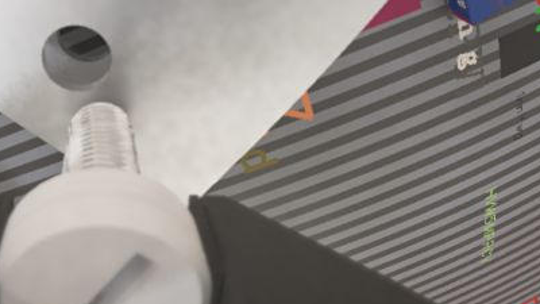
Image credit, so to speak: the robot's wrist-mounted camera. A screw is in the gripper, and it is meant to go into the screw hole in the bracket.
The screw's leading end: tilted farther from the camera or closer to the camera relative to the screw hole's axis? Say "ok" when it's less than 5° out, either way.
Farther

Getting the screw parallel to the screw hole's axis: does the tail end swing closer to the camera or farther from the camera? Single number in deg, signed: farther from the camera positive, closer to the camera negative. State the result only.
9

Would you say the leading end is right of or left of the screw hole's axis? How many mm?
Right, 10.4 mm

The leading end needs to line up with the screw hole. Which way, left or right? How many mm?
Left, 10.4 mm

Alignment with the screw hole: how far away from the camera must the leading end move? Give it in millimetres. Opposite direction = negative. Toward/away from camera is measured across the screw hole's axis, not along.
-15.5

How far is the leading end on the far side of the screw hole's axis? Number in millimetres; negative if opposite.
15.5

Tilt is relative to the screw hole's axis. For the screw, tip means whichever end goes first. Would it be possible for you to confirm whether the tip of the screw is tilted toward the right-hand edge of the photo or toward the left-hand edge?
It is tilted toward the left-hand edge.

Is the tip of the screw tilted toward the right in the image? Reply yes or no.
no
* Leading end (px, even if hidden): [101, 131]
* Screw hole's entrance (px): [76, 59]
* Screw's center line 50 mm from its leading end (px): [101, 256]
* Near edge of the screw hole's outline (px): [85, 26]
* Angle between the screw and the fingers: 0°
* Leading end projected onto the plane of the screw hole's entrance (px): [102, 125]
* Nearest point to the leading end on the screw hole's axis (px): [74, 63]
